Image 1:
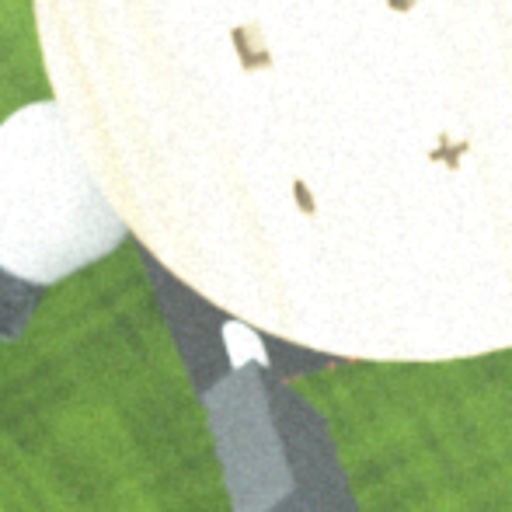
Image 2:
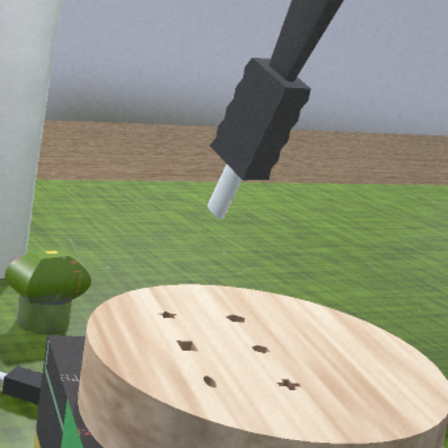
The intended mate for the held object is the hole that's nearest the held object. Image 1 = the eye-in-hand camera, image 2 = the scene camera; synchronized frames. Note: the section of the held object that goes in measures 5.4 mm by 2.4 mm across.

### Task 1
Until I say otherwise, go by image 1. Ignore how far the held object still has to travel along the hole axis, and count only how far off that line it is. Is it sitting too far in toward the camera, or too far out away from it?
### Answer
Too far out away from it

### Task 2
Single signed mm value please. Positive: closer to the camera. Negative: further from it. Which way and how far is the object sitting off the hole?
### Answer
-5

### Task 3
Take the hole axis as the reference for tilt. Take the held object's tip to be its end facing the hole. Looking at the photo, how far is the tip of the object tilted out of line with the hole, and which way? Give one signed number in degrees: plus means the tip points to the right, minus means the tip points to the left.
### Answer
-17°

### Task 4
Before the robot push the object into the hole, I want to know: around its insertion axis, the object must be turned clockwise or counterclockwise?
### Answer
Clockwise

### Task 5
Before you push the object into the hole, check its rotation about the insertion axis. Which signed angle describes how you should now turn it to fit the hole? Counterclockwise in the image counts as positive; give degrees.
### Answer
-22°

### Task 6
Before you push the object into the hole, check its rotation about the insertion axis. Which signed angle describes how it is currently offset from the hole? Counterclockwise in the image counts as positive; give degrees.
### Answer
+22°

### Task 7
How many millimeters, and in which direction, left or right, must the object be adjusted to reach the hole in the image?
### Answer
4 mm, right

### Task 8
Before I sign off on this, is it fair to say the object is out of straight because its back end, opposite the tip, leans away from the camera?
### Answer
Yes

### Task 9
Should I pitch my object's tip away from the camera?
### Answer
Yes.
